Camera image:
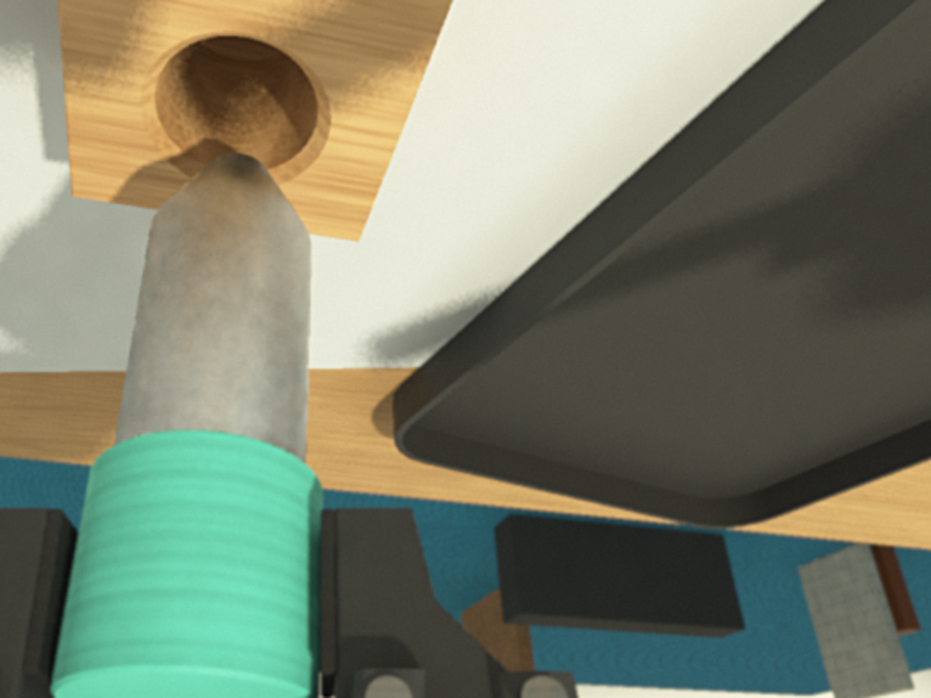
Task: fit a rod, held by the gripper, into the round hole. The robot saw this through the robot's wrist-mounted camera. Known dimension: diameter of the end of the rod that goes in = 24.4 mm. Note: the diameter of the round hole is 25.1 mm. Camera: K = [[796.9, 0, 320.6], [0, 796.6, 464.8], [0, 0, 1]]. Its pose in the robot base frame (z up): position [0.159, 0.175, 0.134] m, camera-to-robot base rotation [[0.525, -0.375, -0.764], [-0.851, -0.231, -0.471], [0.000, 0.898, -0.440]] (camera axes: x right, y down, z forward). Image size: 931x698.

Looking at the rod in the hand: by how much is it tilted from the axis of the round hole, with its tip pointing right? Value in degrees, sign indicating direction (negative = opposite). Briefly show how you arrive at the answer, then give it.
Tip at [237, 180]
50 mm back along its center line: [211, 449]
If it were straight, that would be at [220, 459]
The difference has a component of 9.1 px left
At about 7.71 px/mm, that's 9.1 / 7.71 = 1.2 mm
Its back end leans asin(1.2 / 50) = 1° that way, so its tip points right
Final answer: 1
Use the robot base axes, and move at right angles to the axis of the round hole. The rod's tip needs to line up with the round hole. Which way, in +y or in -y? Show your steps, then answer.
Move right ≈ -0.8 mm, along [0.40, -0.92, 0.00]
Move away from the camera ≈ -7.9 mm, along [-0.92, -0.40, 0.00]
y: -0.8 × -0.92 + -7.9 × -0.4 = 3.9 mm
Final answer: +y
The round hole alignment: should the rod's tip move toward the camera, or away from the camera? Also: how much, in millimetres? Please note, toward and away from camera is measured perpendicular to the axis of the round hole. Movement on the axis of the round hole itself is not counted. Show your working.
Tip at [237, 180], round hole at [236, 119]
Gap along the axis ≈ 4.5 mm
Pushed straight in, it lands at [239, 159]
Its miss has a component of 39.8 px away from the camera
Scale that way ≈ 5.06 px/mm
Offset = 39.8 / 5.06 = 7.9 mm
Final answer: Toward, 7.9 mm
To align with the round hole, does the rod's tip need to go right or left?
Left
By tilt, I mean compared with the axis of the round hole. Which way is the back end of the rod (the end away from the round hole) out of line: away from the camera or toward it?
Toward it
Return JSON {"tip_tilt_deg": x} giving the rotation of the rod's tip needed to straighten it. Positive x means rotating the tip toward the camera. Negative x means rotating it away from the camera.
{"tip_tilt_deg": 3}
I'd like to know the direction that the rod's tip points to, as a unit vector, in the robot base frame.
[-0.04, -0.04, -1.00]
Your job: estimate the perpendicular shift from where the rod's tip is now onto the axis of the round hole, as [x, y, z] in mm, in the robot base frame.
[6.9, 3.9, 0.0]
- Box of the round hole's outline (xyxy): [153, 45, 317, 181]
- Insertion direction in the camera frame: [0.00, -0.90, 0.44]
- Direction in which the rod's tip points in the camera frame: [0.02, -0.87, 0.49]
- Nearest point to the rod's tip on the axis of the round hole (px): [235, 140]
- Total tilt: 3 degrees
